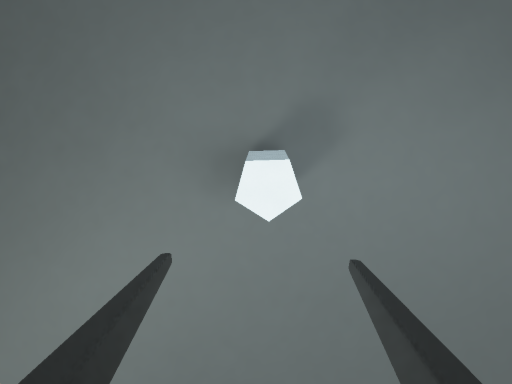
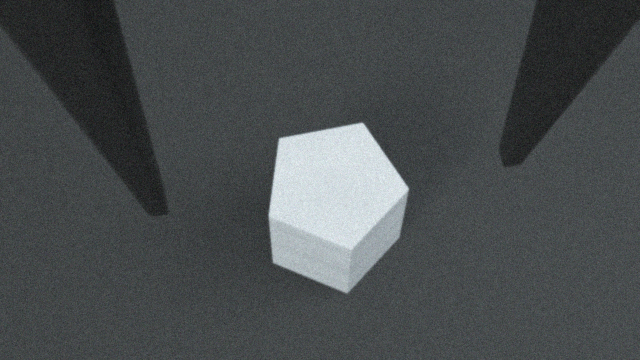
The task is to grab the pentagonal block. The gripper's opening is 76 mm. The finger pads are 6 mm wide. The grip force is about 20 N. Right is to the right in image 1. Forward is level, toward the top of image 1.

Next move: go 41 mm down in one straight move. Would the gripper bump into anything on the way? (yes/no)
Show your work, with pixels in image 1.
Path of the gripper's tip: (259, 261) to (260, 219)
Height above the table: 73 mm to 32 mm
Nothing is in the way.
Answer: no
